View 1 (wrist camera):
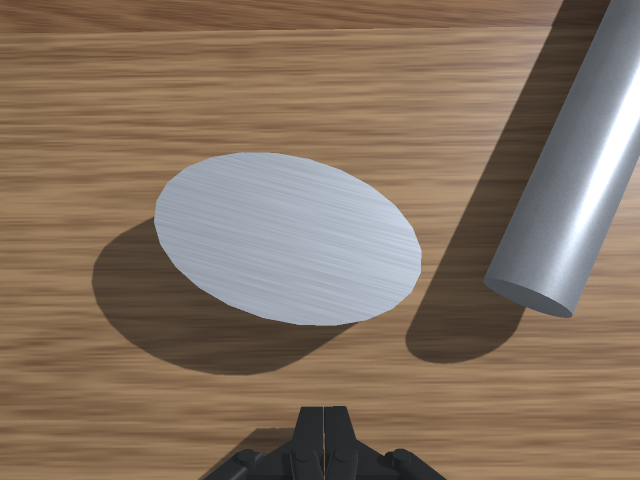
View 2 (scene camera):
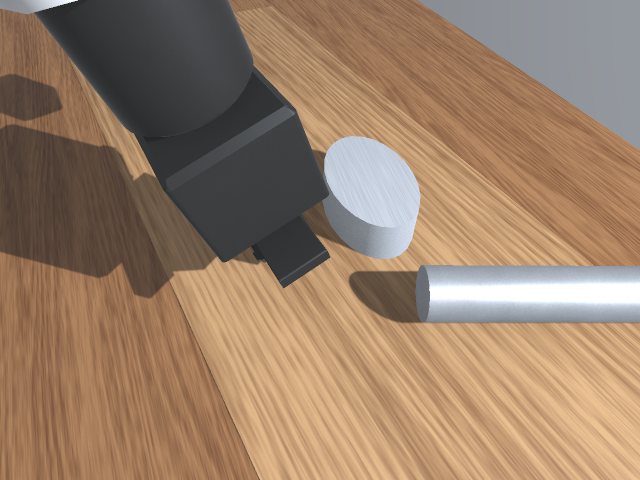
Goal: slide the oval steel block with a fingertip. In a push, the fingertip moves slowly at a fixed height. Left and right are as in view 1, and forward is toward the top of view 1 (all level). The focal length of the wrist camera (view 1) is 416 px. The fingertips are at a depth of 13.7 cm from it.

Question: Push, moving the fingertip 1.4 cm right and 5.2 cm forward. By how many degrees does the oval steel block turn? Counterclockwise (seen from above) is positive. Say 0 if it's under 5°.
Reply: 26
